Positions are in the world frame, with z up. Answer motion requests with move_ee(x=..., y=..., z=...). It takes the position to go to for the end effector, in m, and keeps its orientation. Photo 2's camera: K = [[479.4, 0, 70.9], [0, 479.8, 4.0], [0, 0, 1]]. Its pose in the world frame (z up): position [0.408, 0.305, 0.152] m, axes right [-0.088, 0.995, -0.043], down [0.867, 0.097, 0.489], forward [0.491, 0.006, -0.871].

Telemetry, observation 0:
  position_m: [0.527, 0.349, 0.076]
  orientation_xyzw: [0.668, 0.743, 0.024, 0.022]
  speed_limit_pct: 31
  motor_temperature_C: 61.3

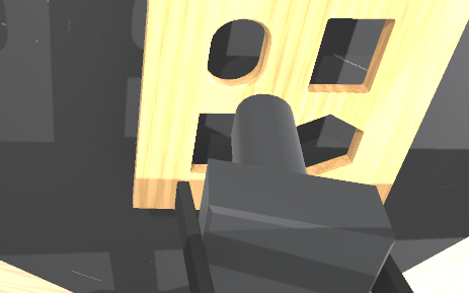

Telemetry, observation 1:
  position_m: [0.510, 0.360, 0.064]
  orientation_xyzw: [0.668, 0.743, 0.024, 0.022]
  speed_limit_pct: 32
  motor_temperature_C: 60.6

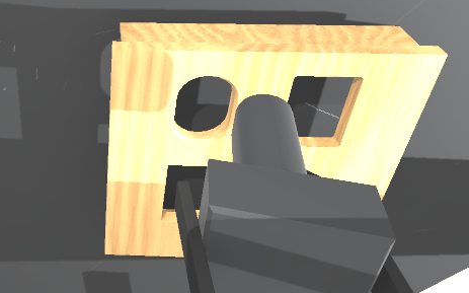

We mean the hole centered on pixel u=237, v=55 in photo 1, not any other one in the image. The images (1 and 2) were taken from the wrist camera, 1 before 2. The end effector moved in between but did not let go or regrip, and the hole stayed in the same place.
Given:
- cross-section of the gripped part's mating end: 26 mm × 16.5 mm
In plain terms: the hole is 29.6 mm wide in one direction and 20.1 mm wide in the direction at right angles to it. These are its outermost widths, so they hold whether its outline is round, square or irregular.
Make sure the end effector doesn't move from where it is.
move_ee(x=0.510, y=0.360, z=0.064)
